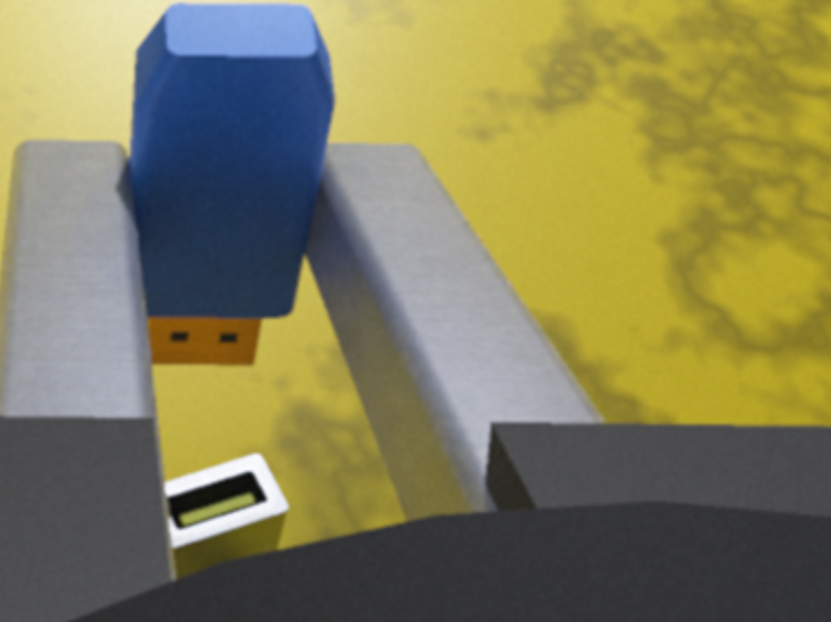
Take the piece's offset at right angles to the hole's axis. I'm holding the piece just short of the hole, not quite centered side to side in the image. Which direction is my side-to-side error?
Leftward.

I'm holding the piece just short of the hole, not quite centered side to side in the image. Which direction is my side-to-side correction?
Rightward.

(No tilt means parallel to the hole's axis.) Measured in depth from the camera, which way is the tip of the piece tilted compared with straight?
Away from the camera

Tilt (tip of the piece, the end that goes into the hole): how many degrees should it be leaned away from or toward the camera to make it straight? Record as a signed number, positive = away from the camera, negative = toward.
-3.6°

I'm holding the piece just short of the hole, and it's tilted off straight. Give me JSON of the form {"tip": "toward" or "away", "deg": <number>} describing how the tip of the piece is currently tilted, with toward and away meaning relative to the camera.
{"tip": "away", "deg": 3.6}

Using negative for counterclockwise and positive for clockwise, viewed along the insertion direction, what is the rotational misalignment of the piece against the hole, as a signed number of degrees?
+21.5°

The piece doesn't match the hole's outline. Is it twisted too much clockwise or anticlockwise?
clockwise

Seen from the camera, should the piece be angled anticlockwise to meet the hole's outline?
Yes
